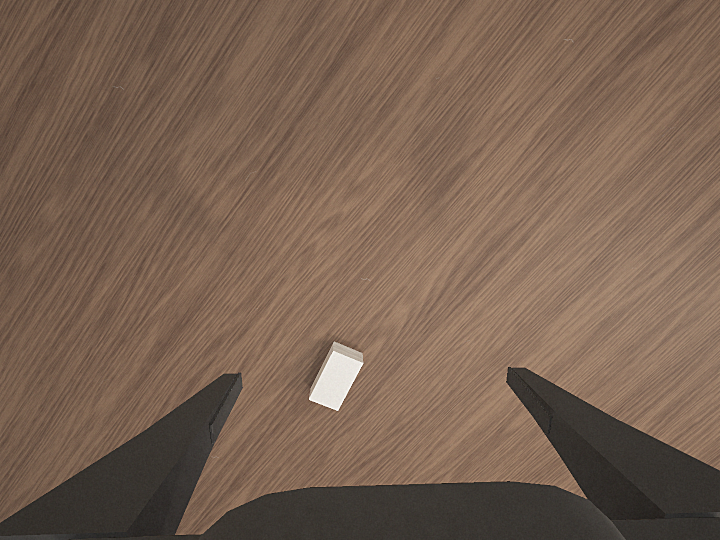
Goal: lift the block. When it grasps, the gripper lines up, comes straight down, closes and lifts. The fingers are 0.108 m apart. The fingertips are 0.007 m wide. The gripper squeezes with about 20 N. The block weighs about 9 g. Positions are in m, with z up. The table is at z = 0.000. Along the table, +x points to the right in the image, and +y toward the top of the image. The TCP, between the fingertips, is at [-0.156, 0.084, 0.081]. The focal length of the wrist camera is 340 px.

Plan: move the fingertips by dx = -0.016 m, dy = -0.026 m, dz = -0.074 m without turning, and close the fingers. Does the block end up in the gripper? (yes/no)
no

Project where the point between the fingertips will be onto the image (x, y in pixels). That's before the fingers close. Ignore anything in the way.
[342, 347]

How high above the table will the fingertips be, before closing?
0.007 m
